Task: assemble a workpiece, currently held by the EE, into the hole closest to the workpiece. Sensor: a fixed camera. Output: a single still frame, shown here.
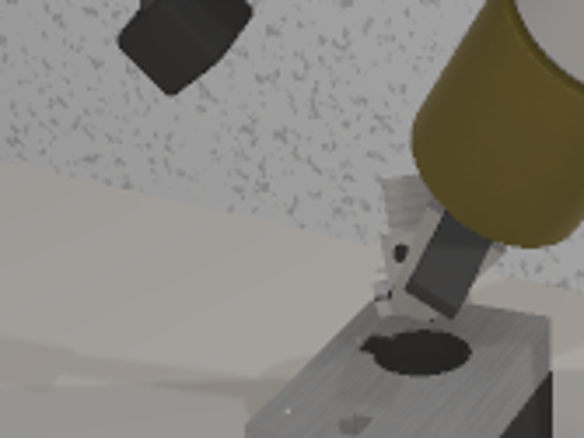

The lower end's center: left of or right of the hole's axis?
right
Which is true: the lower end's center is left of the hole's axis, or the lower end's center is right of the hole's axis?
right
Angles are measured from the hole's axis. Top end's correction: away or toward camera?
toward
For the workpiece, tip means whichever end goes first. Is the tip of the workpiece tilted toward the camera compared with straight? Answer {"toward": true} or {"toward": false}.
{"toward": true}
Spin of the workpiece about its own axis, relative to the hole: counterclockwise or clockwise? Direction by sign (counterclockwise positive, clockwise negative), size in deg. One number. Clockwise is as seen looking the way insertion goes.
4
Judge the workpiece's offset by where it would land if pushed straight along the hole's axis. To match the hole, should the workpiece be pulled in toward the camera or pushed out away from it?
Pulled in
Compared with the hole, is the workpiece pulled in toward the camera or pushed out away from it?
Pushed out
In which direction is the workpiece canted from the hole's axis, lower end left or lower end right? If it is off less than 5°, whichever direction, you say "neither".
right
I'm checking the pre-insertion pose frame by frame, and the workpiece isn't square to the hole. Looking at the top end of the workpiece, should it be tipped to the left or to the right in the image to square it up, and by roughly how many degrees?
To the right, about 8°
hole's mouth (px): [421, 352]
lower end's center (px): [431, 309]
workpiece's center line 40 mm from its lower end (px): [410, 186]
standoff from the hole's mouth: 11 mm
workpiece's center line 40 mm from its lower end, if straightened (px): [427, 194]
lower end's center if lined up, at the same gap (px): [420, 323]
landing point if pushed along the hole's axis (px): [432, 338]
